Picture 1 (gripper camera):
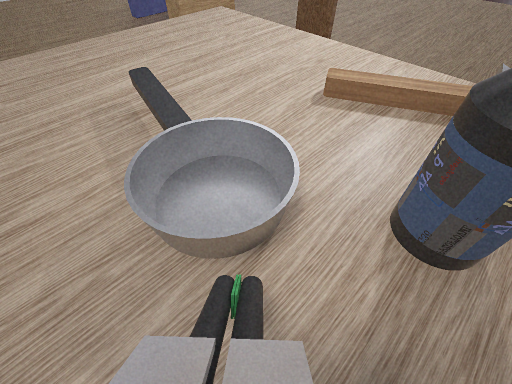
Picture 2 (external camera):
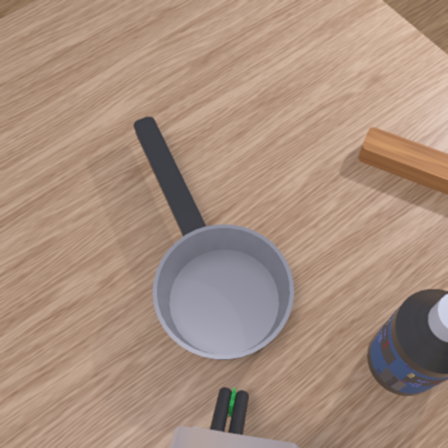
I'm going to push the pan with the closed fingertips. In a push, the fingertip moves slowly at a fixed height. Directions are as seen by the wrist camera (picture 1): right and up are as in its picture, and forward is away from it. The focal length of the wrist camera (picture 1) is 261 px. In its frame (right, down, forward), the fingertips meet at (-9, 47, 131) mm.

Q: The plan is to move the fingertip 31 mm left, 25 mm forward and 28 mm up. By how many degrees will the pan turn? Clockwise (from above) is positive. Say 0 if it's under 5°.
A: 9

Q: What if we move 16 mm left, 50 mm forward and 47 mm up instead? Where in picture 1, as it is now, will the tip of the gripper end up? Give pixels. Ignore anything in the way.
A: (220, 191)

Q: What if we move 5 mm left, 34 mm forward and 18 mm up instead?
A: (233, 236)

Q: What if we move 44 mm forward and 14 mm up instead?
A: (243, 239)
